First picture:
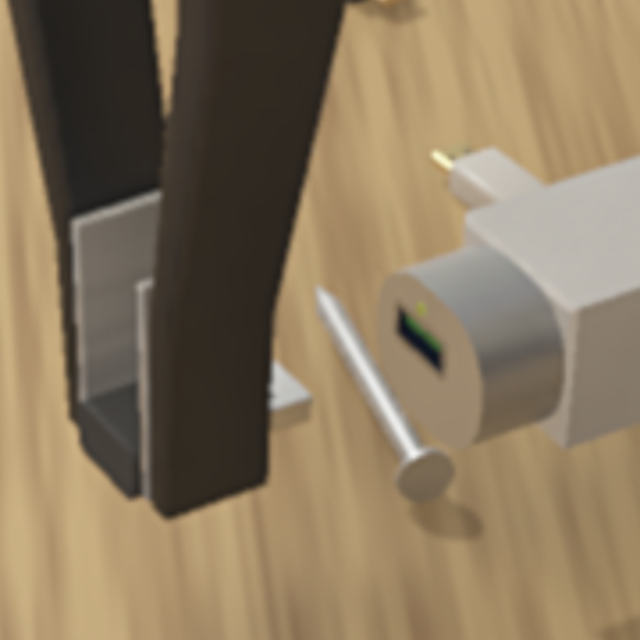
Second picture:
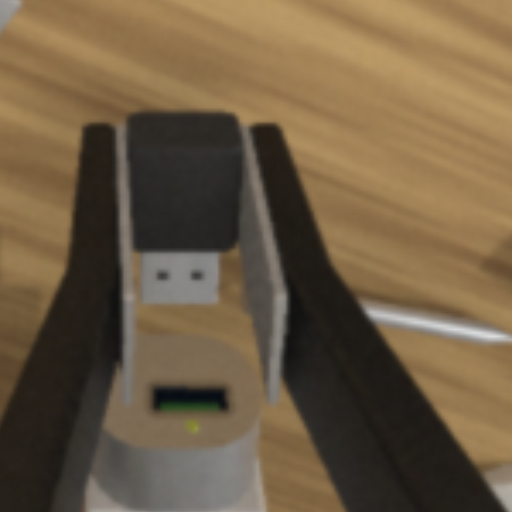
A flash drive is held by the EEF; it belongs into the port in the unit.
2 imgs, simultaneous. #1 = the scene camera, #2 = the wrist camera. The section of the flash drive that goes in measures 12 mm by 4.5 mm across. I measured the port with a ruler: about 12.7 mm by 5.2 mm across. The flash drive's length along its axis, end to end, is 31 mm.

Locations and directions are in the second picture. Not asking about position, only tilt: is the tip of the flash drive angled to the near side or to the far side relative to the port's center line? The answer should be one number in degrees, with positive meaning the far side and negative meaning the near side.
0
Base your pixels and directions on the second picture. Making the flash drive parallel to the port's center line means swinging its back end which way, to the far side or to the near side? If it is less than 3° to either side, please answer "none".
none
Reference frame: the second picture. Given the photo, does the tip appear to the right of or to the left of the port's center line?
left
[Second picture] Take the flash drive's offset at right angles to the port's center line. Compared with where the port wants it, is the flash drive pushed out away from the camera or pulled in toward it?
Pulled in
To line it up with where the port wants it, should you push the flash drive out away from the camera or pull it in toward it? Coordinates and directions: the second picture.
Push out
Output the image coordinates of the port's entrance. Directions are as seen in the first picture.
(420, 339)
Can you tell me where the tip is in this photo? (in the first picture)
(291, 388)
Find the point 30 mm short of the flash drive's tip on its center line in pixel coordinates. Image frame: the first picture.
(113, 448)
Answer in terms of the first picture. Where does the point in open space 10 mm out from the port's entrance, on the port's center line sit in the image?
(363, 359)
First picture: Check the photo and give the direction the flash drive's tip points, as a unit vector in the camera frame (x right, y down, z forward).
[0.89, -0.34, 0.31]
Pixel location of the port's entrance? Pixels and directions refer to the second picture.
(189, 399)
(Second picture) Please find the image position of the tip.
(177, 293)
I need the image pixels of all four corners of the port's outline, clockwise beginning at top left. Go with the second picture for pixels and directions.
(150, 386), (225, 386), (229, 412), (152, 412)
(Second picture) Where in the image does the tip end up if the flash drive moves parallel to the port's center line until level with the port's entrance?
(172, 406)
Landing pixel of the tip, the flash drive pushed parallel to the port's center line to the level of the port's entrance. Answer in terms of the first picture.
(431, 341)
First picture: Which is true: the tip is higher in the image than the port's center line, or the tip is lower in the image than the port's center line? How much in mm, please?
lower, 0.7 mm
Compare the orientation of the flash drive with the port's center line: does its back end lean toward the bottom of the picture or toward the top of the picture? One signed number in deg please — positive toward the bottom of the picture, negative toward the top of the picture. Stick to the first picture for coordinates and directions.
0
